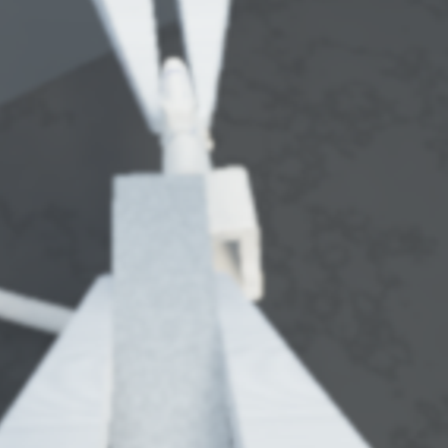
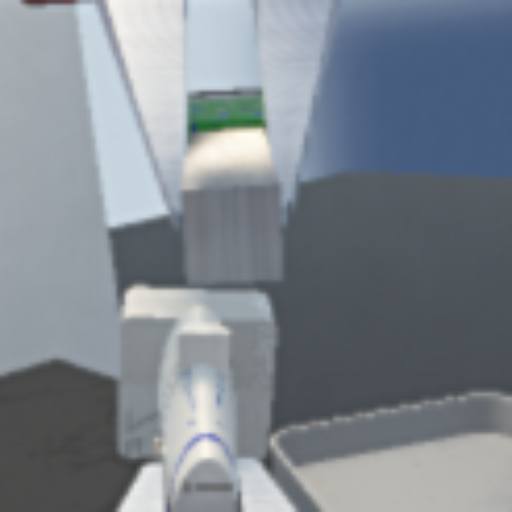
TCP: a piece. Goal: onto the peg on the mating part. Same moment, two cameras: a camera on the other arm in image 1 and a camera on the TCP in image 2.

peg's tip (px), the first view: [161, 206]
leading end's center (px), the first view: [200, 272]
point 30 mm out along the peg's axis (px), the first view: [156, 102]
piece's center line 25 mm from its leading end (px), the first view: [189, 185]
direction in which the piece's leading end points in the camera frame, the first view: [0.07, 0.73, -0.68]
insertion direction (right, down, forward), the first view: [0.03, 0.73, -0.68]
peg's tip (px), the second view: [232, 235]
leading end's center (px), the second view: [193, 356]
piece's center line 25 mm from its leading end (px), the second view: [197, 413]
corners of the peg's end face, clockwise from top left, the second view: [180, 189], [280, 184], [283, 280], [186, 285]
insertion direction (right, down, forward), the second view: [0.03, -0.38, 0.93]
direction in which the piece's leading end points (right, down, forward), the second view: [-0.02, -0.38, 0.93]
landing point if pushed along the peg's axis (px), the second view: [193, 355]
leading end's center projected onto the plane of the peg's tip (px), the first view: [201, 274]
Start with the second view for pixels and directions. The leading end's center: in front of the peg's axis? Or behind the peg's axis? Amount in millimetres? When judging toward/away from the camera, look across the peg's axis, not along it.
20.5 mm behind
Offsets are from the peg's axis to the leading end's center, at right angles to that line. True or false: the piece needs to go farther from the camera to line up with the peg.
False
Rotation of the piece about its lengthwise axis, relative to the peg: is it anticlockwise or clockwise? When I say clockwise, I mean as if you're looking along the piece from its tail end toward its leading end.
clockwise
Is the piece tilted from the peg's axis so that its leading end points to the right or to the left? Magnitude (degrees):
2 degrees left
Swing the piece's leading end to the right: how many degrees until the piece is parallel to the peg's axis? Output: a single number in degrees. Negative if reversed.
2
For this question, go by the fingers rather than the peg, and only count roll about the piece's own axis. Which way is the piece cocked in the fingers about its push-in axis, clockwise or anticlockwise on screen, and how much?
clockwise, 6°
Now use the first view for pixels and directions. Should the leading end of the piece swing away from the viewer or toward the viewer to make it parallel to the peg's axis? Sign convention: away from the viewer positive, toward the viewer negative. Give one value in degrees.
0
